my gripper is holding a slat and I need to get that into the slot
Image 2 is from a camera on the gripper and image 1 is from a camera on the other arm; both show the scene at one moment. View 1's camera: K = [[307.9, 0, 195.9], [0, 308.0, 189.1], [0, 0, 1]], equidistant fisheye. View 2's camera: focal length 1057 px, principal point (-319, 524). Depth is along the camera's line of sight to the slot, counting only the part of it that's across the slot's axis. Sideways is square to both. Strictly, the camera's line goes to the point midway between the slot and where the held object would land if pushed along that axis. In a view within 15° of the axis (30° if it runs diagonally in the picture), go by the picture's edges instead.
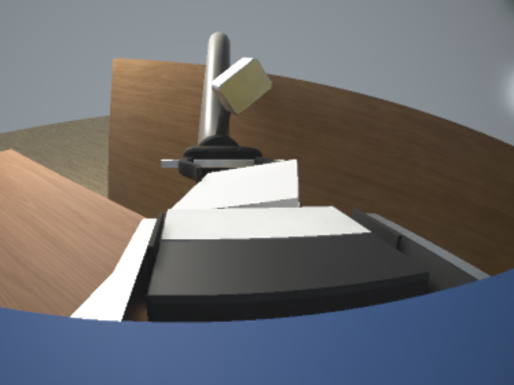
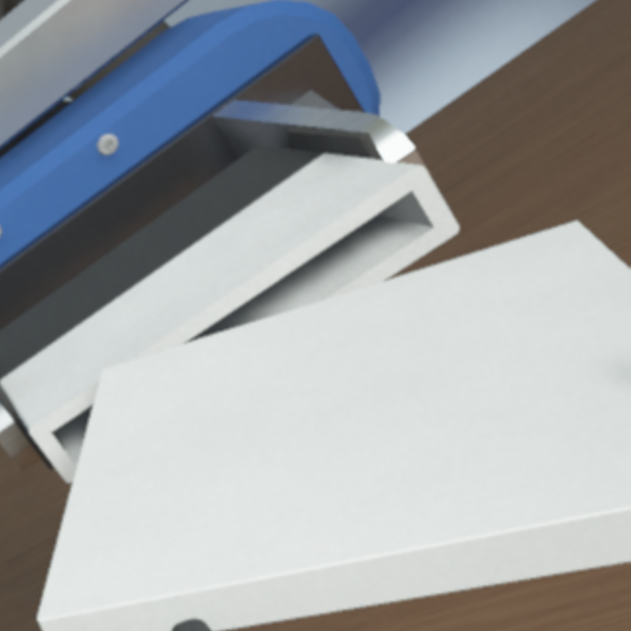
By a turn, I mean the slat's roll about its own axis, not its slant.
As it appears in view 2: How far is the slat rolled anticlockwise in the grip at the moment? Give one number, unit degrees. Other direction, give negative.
-14
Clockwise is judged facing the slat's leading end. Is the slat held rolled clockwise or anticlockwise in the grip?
anticlockwise
